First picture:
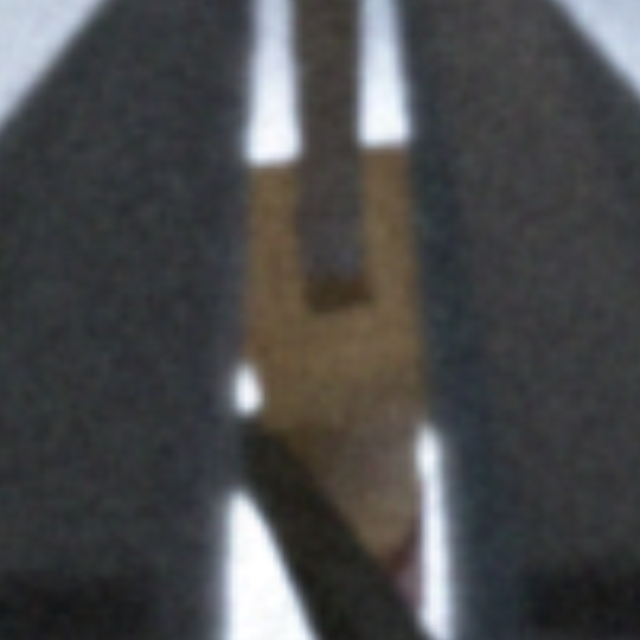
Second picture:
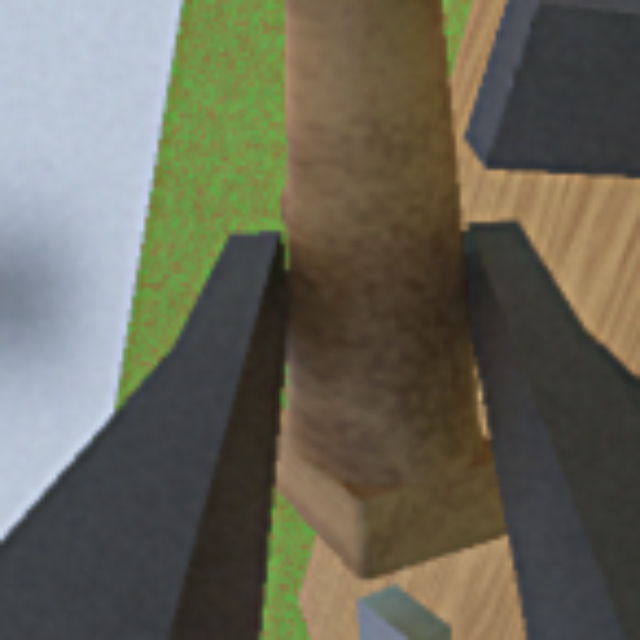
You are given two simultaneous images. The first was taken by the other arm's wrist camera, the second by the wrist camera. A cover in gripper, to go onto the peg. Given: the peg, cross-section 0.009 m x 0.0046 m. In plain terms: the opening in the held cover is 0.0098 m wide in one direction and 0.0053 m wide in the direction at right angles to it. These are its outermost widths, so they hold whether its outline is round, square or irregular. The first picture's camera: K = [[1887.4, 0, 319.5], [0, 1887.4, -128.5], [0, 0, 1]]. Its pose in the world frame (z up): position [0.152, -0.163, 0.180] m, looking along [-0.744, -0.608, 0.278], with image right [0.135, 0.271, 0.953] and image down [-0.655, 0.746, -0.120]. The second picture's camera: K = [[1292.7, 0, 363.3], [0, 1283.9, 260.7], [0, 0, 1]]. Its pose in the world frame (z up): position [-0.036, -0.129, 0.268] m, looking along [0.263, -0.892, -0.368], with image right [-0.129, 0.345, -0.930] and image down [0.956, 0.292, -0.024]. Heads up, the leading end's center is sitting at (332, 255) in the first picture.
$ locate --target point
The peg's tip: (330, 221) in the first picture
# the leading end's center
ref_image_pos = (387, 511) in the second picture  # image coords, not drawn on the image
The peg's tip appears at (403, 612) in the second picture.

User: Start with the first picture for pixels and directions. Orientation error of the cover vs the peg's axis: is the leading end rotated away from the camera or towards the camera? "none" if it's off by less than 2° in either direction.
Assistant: none
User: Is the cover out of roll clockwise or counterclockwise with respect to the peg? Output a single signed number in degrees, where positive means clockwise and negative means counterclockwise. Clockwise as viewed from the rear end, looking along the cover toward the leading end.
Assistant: 8
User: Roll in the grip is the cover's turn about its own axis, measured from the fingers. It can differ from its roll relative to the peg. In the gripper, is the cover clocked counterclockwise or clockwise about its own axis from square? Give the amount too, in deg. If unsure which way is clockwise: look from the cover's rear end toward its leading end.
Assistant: counterclockwise, 26°
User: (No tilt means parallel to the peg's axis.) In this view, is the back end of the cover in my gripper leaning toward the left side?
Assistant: No
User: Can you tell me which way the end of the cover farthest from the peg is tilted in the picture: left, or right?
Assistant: Right
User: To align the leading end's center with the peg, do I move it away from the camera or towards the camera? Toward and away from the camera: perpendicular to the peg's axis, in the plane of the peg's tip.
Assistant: towards
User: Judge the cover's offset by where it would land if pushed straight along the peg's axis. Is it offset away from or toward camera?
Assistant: Away
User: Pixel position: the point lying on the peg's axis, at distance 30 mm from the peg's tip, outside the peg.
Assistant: (334, 387)
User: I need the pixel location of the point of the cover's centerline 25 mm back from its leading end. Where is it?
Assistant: (344, 384)
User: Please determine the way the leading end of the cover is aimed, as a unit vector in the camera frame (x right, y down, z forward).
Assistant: [-0.05, -0.63, -0.78]
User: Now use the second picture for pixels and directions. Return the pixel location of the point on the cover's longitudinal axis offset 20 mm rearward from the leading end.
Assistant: (378, 320)
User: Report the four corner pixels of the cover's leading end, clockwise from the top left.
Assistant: (272, 488), (408, 450), (512, 536), (361, 585)
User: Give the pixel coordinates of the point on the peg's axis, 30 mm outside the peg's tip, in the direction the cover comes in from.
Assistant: (400, 327)
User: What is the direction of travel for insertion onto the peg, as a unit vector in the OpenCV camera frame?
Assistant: [0.02, 0.95, 0.32]
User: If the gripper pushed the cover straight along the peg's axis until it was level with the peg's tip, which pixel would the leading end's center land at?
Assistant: (388, 601)
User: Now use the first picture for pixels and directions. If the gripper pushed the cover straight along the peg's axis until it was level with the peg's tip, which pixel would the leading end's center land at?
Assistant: (330, 193)
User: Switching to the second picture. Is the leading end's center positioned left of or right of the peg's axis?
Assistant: left
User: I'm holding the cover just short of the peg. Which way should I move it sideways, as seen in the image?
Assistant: Right.
